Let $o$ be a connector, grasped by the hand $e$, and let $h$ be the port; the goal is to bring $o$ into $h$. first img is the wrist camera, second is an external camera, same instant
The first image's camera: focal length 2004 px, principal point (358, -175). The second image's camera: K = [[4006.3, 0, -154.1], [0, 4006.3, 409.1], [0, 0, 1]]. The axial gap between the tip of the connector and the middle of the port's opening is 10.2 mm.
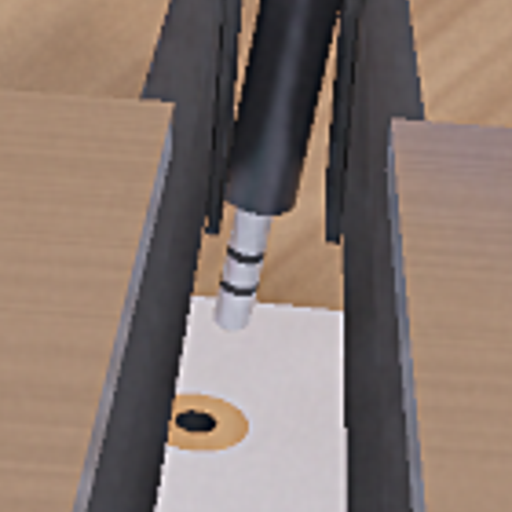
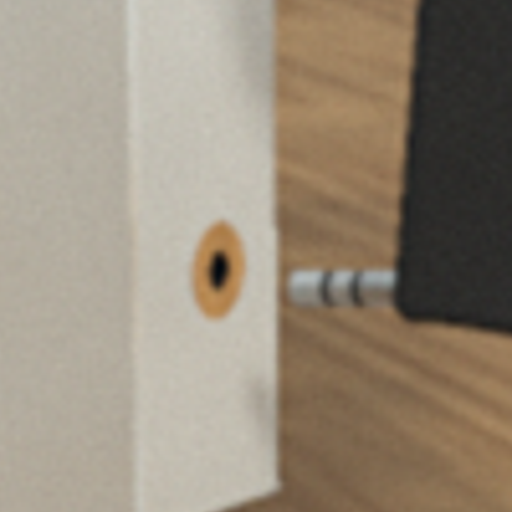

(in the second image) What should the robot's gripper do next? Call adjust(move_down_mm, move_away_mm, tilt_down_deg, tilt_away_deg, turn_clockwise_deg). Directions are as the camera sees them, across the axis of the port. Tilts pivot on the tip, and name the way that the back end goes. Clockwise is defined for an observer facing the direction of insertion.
adjust(-1.1, 1.8, 4, 5, 0)
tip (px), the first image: (230, 323)
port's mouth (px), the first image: (195, 422)
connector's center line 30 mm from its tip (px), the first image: (291, 40)
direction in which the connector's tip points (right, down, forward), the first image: [-0.20, 0.92, 0.32]
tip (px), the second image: (295, 288)
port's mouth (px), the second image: (218, 270)
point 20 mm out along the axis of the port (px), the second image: (392, 285)
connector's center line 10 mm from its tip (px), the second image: (379, 288)
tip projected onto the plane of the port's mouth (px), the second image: (208, 281)
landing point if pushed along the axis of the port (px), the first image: (217, 419)
